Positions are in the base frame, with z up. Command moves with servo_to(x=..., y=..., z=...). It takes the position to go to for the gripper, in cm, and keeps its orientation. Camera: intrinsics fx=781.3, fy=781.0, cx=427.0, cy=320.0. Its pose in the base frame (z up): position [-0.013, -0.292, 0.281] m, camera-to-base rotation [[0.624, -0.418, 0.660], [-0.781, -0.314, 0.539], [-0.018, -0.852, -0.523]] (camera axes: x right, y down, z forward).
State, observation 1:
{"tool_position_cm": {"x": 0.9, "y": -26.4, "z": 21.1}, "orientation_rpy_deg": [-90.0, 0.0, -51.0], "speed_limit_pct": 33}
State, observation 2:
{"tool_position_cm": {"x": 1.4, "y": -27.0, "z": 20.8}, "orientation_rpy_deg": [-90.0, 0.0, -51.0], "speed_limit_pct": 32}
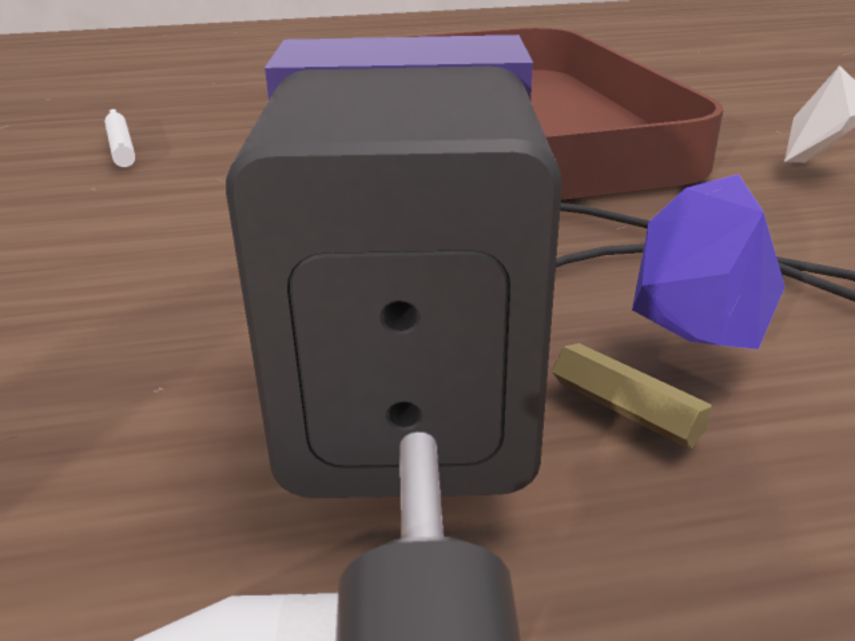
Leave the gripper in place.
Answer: servo_to(x=1.4, y=-27.0, z=20.8)
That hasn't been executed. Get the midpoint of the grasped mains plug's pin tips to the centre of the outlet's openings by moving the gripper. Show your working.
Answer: Now at {"x": 1.4, "y": -27.0, "z": 20.8}
Move by {"x": 2.0, "y": 2.0, "z": 0.0}
x: 1.4 + 2.0 = 3.4
y: -27.0 + 2.0 = -25.0
z: 20.8 + 0.0 = 20.8
Final answer: servo_to(x=3.4, y=-25.0, z=20.8)
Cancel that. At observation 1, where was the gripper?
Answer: {"x": 0.9, "y": -26.4, "z": 21.1}
